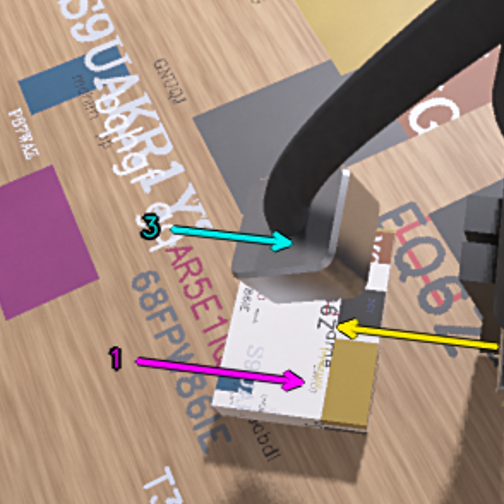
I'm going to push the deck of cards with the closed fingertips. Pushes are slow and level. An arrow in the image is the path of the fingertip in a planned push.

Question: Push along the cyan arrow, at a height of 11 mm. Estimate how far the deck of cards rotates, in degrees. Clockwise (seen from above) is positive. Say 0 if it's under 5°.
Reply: 19
